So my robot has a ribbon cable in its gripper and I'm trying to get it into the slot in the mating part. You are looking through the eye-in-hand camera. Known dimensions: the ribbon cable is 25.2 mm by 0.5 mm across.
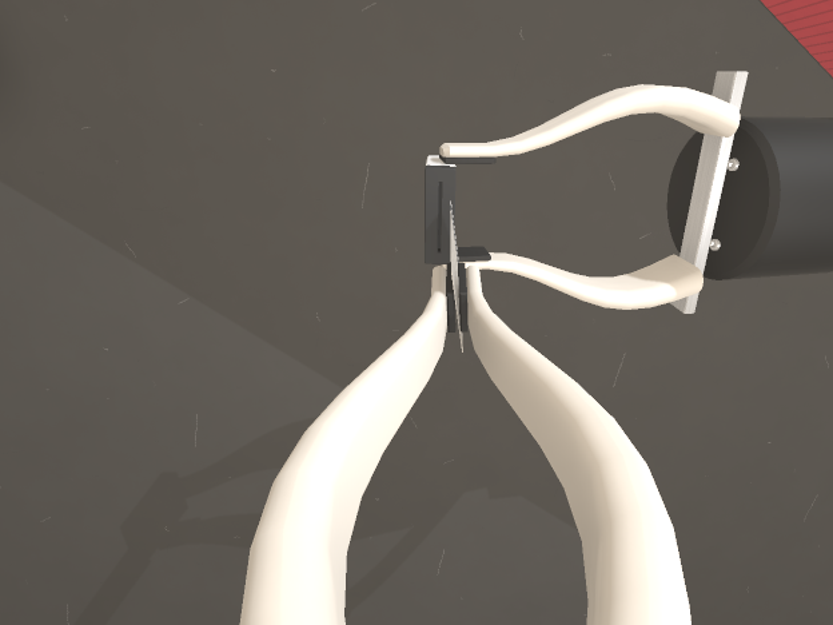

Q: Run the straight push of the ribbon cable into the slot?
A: No. Swing the ribbon cable's back end 5 degrees to the near side, pivoting on its leading end. Turn it 8 degrees clockwise, as seen from its back end. Move the ribbon cable 5.4 mm left and 5.8 mm to the near side. Then slide it straight in.

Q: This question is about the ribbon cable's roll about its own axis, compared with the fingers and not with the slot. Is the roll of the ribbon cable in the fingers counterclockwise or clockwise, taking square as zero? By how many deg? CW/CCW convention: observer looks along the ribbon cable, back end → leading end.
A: 5 degrees counterclockwise
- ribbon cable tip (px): (454, 234)
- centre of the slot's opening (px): (439, 218)
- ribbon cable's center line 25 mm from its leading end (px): (455, 263)
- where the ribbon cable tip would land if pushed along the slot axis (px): (454, 233)
